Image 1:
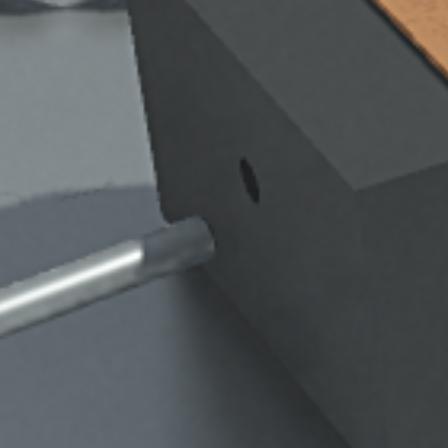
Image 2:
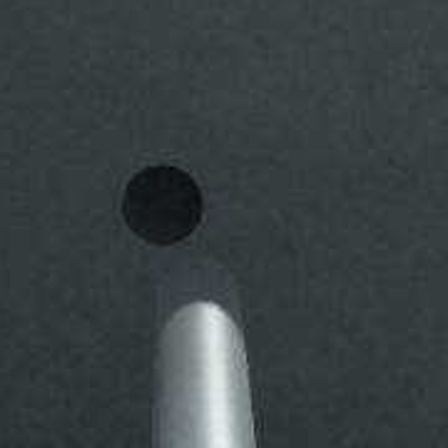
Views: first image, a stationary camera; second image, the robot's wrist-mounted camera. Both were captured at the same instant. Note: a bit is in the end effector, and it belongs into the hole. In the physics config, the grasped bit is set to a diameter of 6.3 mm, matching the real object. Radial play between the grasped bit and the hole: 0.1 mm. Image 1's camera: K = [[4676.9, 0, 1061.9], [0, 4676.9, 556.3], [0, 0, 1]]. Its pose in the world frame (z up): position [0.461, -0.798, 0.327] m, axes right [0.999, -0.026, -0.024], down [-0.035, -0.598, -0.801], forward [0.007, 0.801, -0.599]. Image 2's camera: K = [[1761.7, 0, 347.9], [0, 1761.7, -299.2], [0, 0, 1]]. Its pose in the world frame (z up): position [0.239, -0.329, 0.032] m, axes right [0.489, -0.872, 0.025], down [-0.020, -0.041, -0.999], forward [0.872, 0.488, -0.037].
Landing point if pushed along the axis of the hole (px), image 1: (263, 217)
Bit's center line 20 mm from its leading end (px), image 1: (76, 285)
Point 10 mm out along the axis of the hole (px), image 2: (147, 248)
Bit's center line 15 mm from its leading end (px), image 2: (201, 376)
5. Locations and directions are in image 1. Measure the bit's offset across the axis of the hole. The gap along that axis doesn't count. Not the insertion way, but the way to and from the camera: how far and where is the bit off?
0.9 mm too close to the camera
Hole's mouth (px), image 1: (249, 180)
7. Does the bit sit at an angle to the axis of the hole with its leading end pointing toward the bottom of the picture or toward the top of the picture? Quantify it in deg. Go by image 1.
Up, 3°
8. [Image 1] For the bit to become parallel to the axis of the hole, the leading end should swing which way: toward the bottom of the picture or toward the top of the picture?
Down
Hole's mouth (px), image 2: (162, 205)
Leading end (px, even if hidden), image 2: (197, 294)
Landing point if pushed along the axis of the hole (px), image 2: (206, 256)
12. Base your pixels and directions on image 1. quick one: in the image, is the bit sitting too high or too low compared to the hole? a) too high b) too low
b
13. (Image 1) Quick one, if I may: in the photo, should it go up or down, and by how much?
Up, 5.4 mm
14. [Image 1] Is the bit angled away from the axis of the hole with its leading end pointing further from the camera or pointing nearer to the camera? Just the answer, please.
Further
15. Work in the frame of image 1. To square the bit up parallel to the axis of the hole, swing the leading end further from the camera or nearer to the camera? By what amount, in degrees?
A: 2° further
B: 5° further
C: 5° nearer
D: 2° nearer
C
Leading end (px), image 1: (208, 235)
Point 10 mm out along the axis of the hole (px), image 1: (181, 201)
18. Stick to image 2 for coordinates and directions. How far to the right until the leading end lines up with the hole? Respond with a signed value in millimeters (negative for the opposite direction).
-4.6
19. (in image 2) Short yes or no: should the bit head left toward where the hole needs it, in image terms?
Yes
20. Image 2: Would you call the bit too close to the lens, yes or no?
No
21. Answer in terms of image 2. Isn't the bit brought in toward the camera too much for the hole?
No
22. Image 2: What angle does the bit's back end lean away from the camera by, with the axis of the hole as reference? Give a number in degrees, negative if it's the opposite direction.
-2
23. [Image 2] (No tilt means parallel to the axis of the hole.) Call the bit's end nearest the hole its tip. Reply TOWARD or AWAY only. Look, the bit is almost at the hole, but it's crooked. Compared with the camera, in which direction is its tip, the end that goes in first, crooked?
AWAY
